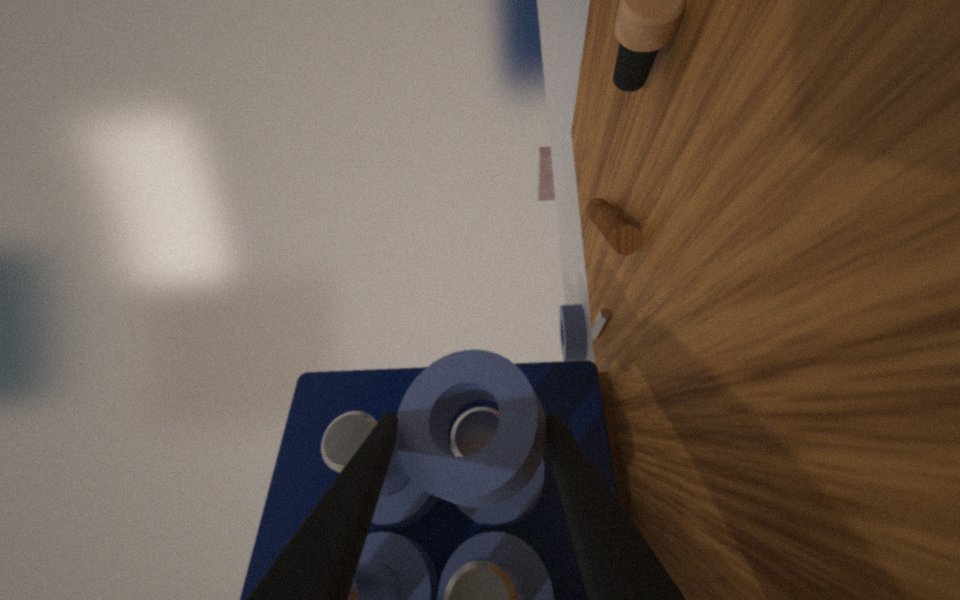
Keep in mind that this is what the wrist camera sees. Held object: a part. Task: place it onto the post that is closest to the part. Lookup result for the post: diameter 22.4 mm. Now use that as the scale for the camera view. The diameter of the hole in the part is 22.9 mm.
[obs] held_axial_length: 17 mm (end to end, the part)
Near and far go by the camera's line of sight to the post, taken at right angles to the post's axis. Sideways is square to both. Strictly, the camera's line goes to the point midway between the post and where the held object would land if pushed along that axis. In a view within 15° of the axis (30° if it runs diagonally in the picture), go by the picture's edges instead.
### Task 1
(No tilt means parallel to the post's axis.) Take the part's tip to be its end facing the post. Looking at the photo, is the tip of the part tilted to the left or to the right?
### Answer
To the right.
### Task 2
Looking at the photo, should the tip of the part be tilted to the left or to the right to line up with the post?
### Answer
To the left.
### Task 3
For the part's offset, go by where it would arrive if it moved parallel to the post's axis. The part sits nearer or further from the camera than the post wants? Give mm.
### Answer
Nearer, 1 mm.
